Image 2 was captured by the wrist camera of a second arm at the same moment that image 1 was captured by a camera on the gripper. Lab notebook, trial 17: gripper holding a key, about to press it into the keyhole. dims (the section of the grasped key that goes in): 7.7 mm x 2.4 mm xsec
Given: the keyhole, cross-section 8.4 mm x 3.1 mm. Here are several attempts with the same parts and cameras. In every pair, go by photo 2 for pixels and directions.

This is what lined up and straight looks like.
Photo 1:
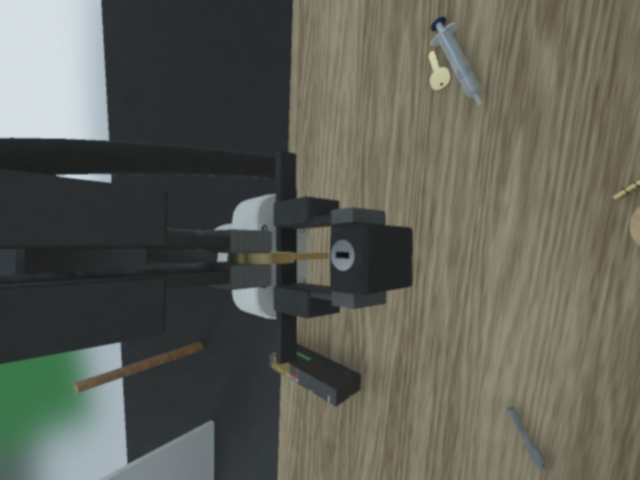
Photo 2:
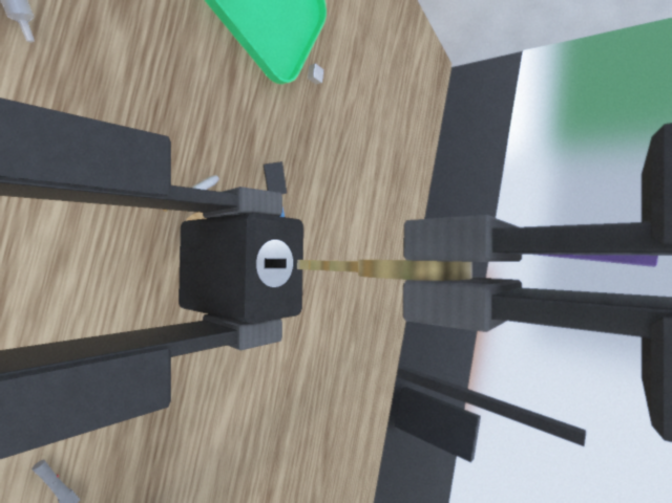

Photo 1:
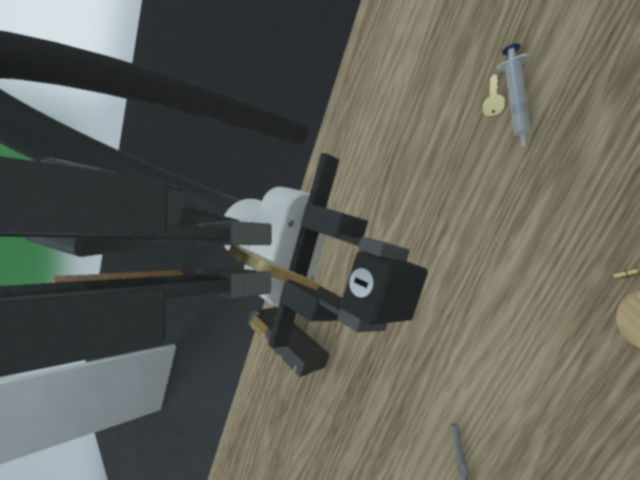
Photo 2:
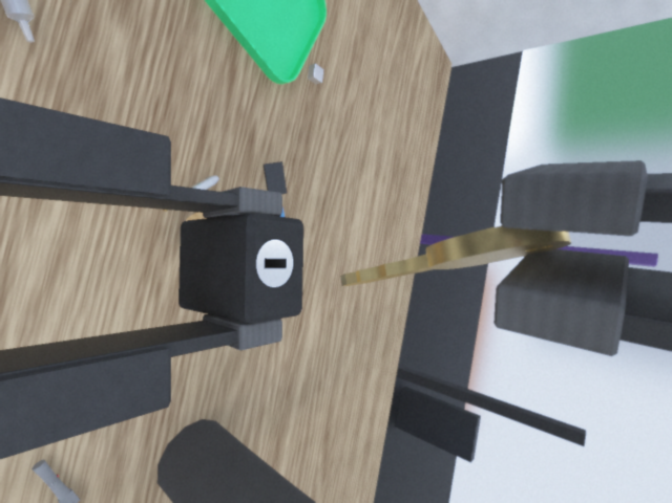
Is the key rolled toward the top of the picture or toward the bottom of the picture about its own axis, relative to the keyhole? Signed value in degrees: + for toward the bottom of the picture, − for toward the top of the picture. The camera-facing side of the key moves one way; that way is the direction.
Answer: -1
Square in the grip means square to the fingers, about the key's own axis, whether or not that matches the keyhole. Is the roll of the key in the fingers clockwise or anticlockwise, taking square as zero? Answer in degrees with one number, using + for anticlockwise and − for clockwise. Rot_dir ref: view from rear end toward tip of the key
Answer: -18
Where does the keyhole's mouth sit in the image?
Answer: x=275, y=263
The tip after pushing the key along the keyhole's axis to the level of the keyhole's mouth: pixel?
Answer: x=267, y=275

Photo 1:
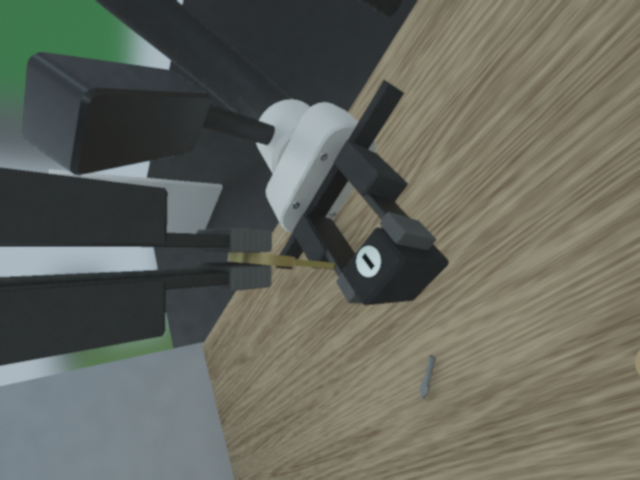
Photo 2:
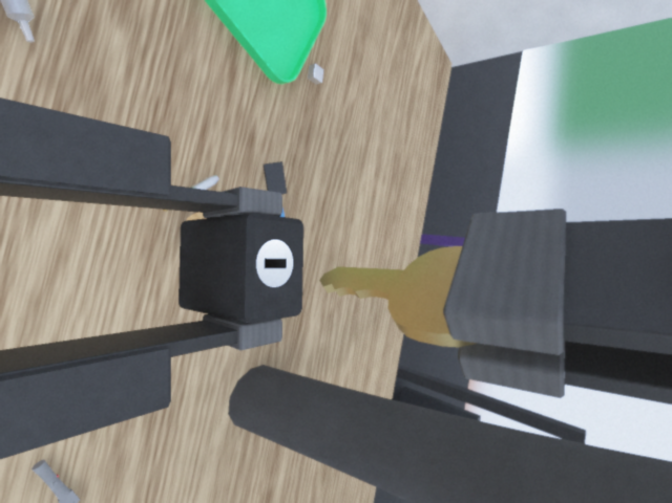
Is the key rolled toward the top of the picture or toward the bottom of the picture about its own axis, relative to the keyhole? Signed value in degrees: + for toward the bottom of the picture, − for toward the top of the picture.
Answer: 44
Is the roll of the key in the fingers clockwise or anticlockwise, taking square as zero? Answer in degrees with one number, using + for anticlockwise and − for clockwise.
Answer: 0
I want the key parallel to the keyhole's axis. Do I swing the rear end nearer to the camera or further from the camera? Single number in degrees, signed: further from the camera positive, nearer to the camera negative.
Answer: 5
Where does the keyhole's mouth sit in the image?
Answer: x=275, y=263
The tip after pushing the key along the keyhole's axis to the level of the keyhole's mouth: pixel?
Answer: x=274, y=276

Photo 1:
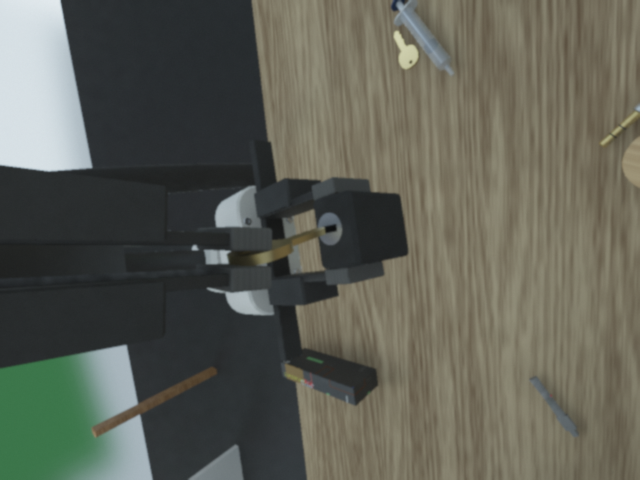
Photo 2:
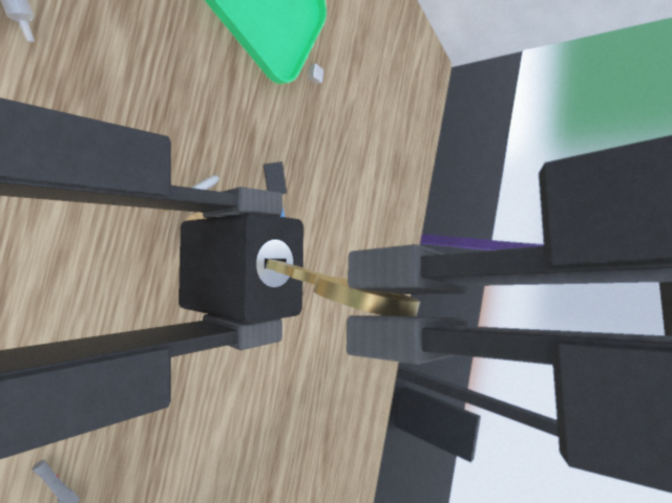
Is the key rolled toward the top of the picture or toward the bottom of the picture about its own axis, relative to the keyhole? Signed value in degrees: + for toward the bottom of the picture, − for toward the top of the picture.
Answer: -7
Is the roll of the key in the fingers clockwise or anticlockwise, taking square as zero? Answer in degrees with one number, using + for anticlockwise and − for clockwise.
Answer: 0
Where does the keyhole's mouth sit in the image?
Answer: x=275, y=263
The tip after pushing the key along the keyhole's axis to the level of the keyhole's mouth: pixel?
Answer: x=267, y=263

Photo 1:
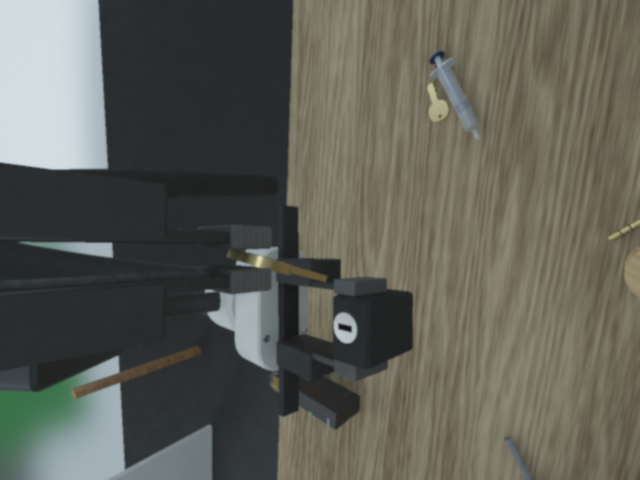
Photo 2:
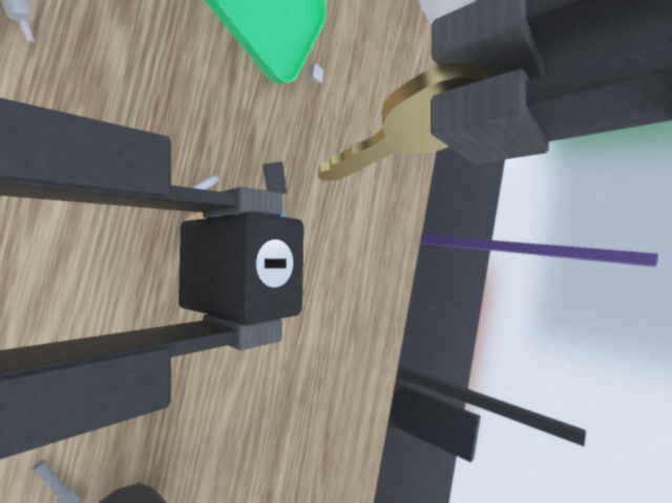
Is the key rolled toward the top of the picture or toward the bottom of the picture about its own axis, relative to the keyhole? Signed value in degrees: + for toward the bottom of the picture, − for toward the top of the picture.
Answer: -8
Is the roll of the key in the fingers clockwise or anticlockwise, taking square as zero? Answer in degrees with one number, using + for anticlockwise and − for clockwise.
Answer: -8
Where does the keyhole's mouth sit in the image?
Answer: x=275, y=263
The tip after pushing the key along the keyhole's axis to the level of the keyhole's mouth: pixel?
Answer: x=281, y=182

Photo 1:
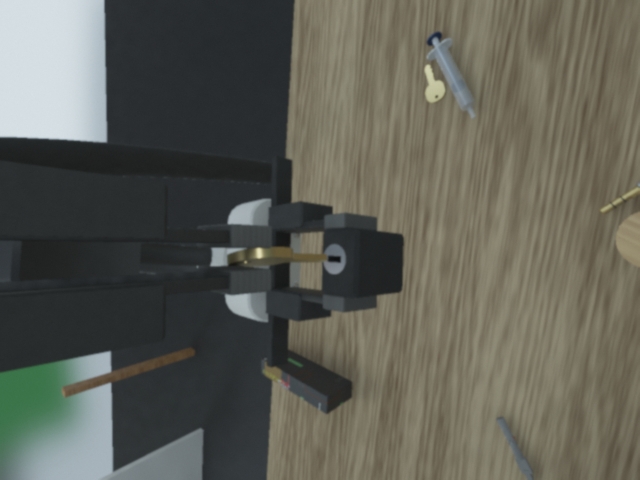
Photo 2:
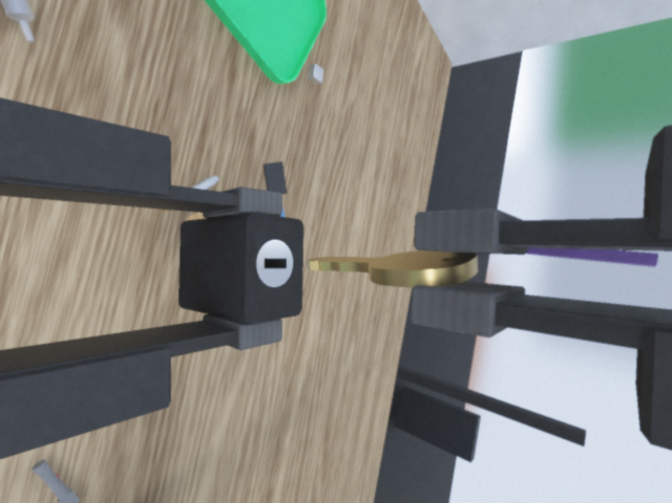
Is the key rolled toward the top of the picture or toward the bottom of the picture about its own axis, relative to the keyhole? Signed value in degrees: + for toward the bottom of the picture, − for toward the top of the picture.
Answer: 12
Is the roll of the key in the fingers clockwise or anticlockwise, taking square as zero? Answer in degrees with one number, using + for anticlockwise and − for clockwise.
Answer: 12
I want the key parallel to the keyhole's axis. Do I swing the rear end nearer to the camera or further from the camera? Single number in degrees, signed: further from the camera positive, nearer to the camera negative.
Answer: -1
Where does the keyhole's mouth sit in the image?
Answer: x=275, y=263
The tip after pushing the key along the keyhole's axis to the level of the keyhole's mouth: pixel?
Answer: x=285, y=262
